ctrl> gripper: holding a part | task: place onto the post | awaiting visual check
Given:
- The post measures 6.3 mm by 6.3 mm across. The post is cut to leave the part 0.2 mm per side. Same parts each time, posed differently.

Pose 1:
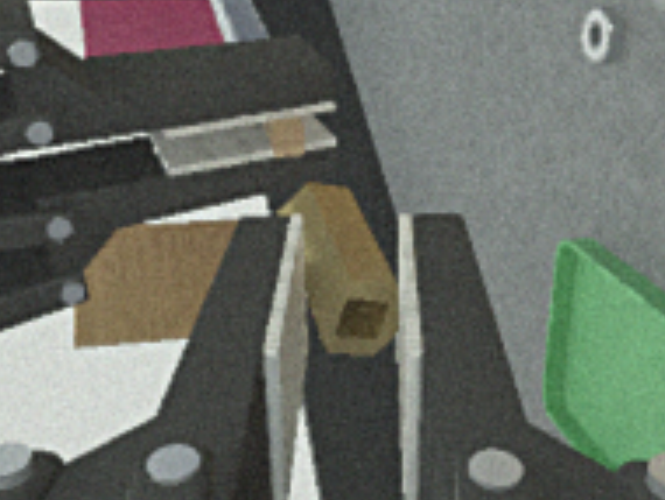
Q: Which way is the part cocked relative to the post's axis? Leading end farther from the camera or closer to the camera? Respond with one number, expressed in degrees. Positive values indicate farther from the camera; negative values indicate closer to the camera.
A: -2.8
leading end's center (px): [318, 216]

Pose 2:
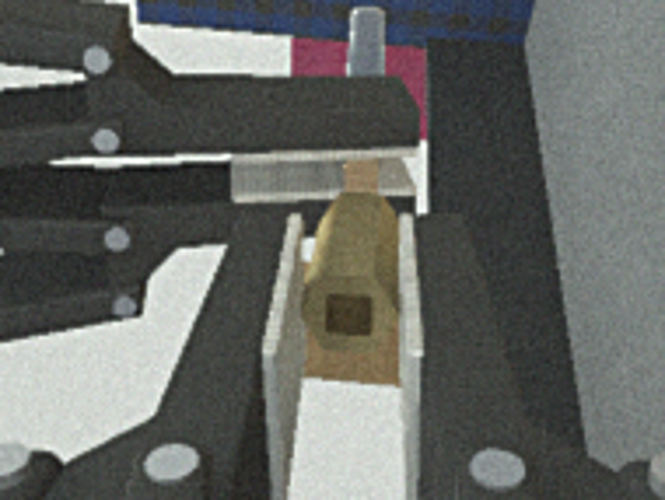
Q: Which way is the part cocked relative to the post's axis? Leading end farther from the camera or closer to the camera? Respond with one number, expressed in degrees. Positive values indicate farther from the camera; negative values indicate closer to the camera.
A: -0.1
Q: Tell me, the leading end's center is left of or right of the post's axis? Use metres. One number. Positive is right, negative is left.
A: 0.0002
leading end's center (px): [361, 225]
